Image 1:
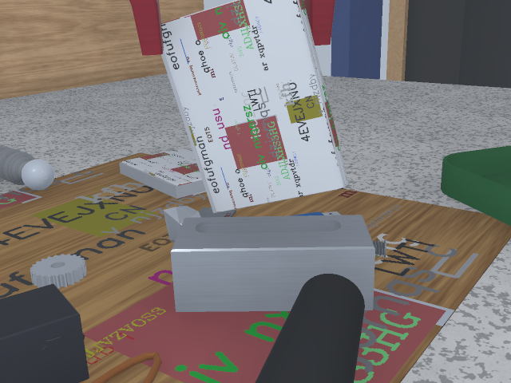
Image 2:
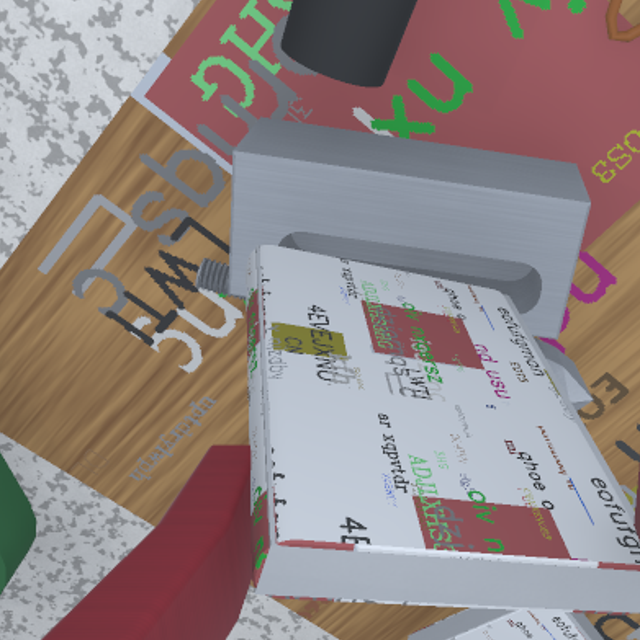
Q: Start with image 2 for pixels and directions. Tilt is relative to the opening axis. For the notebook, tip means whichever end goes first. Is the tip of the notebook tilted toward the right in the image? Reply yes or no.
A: no
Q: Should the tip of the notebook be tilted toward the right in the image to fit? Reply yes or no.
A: yes
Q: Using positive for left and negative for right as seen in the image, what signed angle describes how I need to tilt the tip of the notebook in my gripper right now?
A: -14°
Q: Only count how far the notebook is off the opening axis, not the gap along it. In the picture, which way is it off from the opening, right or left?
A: left
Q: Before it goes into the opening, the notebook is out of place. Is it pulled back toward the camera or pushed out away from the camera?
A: Pulled back
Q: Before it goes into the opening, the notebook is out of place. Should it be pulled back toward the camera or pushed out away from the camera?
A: Pushed out
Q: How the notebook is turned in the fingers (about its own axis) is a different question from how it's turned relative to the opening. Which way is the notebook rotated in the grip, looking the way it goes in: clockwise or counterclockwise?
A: clockwise
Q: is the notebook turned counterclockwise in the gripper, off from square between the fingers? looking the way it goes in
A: no
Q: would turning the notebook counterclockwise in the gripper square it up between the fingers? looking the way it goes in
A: yes
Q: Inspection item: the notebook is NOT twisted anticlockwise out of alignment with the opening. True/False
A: True
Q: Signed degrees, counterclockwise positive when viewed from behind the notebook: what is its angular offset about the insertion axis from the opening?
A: -11
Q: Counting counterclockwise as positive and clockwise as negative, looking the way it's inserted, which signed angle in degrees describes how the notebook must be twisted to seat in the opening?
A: 11°
